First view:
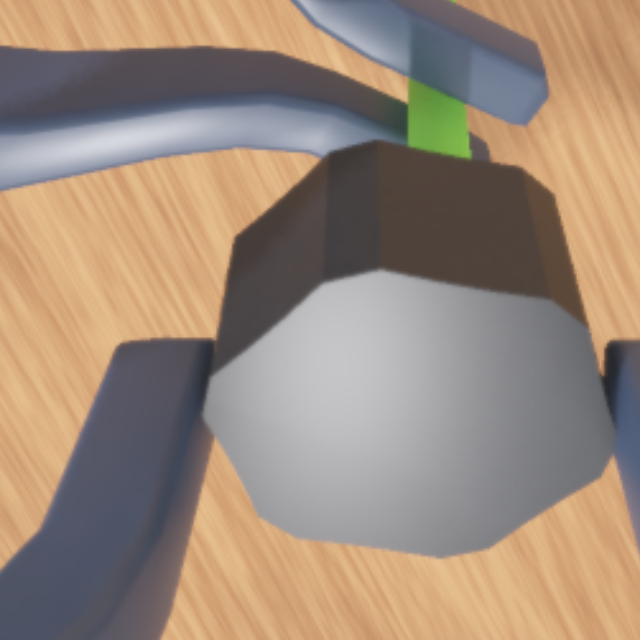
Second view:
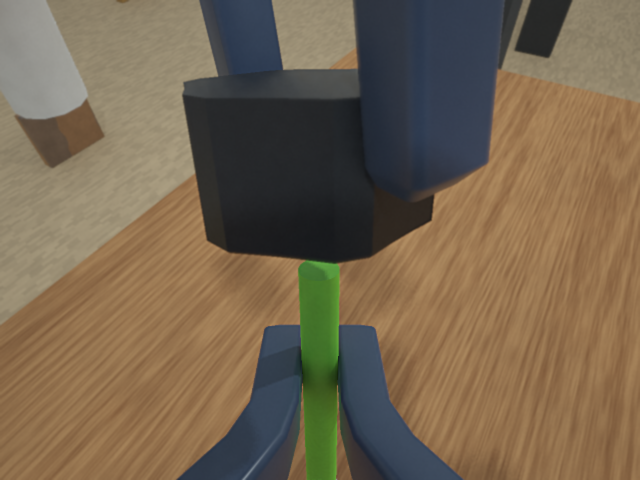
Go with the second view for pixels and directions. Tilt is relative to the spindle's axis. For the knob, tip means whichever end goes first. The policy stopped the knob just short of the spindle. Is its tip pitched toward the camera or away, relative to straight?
Its tip is pitched toward the camera.

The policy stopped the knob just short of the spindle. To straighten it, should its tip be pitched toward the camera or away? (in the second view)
Its tip should be pitched away from the camera.

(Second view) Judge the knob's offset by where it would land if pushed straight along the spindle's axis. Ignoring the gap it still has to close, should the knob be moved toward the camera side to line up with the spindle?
No

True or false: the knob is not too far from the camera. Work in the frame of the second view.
True

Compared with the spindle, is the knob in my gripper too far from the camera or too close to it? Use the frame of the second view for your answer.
It's too close to the camera.
